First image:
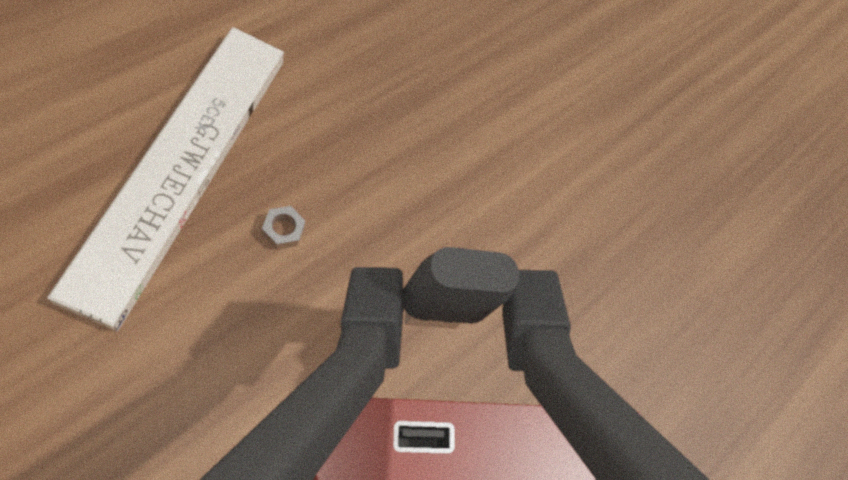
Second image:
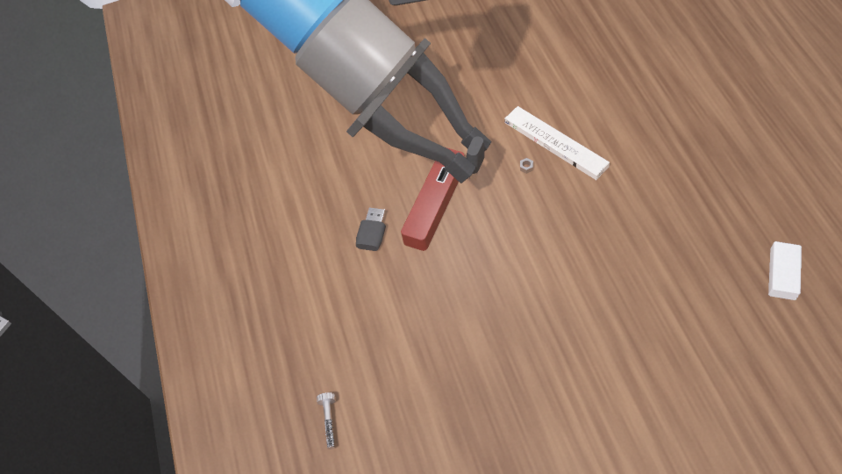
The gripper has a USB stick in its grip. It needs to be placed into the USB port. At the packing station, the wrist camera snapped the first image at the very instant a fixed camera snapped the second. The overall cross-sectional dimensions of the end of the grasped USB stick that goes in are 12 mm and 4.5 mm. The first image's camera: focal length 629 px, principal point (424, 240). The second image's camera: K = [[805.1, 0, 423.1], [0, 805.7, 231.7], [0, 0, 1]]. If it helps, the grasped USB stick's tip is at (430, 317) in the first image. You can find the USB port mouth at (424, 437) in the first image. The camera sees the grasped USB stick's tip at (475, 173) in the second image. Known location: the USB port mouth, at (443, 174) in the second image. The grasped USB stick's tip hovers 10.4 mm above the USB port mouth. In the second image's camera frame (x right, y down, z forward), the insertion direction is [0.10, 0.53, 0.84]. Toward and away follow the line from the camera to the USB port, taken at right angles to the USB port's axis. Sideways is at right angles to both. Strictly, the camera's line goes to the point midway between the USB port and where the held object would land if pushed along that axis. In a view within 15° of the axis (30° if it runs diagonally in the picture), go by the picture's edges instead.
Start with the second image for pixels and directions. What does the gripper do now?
Move the USB stick 23.4 mm left and 9.5 mm to the far side. Then slide it straight in.
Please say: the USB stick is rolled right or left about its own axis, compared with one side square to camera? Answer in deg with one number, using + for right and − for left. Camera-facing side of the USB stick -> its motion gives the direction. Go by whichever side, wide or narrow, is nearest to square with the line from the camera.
-22
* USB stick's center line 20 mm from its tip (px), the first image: (456, 290)
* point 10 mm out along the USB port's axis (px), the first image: (436, 434)
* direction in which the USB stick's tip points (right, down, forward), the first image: [-0.24, 0.38, 0.89]
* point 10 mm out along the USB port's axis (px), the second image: (442, 166)
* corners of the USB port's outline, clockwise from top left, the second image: (443, 167), (449, 169), (443, 182), (437, 180)
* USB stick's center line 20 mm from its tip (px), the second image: (475, 156)
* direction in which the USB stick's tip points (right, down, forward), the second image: [0.06, 0.52, 0.85]
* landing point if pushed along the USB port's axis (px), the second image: (476, 181)
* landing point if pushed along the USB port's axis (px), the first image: (419, 327)
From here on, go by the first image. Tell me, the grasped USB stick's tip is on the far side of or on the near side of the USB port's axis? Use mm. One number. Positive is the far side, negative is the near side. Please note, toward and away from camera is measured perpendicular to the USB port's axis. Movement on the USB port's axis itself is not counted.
11.7
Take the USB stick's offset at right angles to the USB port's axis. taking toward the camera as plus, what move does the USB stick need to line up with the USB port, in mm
+11.7 mm
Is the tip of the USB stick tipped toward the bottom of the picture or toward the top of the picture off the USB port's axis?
down
